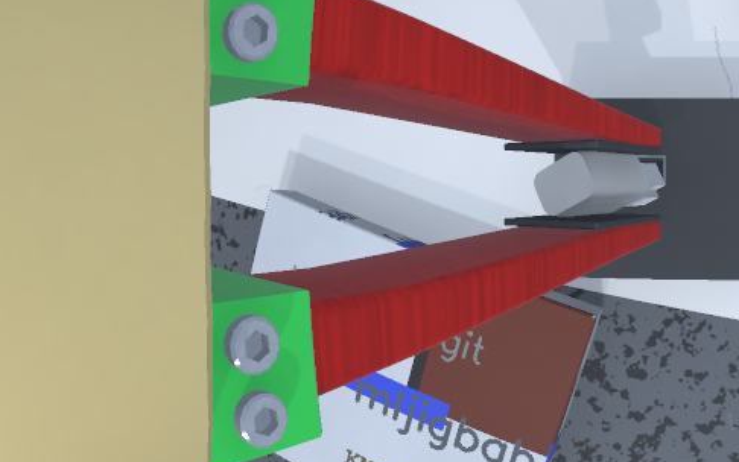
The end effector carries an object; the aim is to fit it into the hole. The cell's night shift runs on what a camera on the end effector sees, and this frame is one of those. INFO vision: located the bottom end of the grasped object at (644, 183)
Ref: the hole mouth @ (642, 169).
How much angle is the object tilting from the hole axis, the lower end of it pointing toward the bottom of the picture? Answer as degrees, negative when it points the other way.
-2

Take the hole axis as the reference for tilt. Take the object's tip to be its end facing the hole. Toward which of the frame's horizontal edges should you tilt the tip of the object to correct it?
Toward the bottom edge

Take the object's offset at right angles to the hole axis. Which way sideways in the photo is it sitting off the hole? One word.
right

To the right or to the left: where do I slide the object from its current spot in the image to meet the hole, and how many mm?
To the left, 0.7 mm

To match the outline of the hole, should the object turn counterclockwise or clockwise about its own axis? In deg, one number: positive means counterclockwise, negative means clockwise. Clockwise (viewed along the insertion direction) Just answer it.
-26

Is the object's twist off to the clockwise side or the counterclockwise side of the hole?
counterclockwise

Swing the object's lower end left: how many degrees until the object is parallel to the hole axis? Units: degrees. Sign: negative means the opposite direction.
22

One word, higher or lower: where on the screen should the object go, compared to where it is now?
higher
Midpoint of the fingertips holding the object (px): (618, 183)
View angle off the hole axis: 5°

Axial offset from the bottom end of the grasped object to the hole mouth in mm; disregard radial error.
Hard to tell when looking along the axis: roughly 0 to 7 mm. A side view would settle it.
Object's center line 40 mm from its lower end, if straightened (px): (634, 176)
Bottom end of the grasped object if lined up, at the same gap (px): (641, 168)
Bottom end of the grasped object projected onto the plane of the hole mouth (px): (644, 184)
